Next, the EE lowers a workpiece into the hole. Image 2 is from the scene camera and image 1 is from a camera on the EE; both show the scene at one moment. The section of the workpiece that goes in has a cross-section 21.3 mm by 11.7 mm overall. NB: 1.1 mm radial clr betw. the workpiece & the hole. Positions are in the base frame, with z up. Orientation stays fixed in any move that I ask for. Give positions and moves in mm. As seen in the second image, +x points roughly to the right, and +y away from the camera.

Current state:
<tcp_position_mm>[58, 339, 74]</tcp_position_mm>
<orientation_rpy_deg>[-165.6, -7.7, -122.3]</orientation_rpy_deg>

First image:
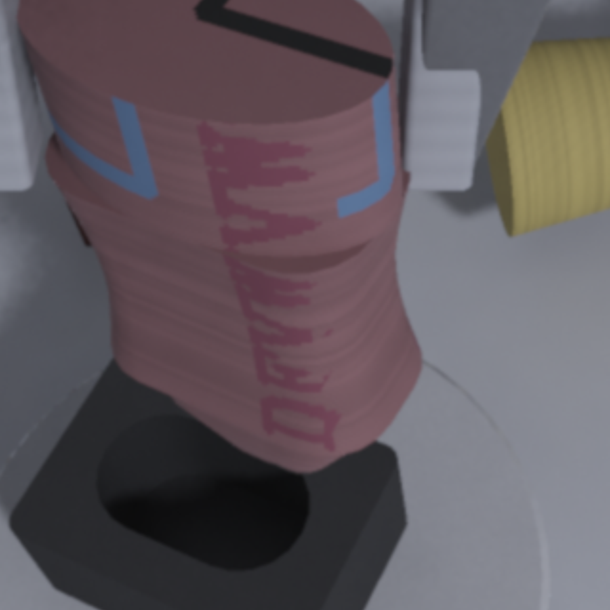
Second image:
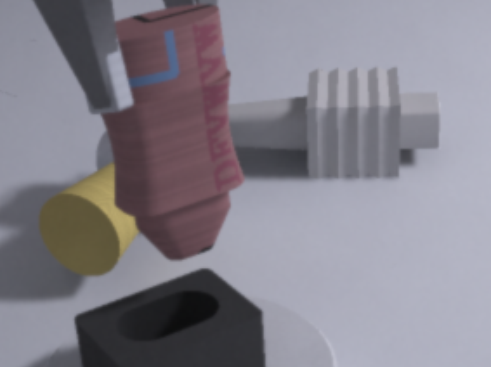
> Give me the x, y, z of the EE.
[58, 339, 74]
